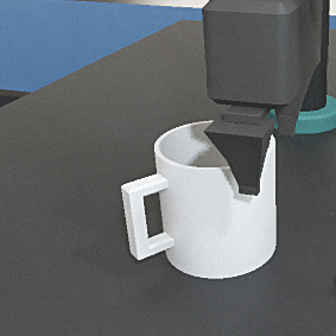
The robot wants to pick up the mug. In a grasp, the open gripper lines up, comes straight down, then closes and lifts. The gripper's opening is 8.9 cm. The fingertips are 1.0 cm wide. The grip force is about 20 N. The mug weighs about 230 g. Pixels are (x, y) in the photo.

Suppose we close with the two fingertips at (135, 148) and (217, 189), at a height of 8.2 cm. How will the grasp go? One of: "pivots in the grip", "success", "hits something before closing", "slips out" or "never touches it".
slips out
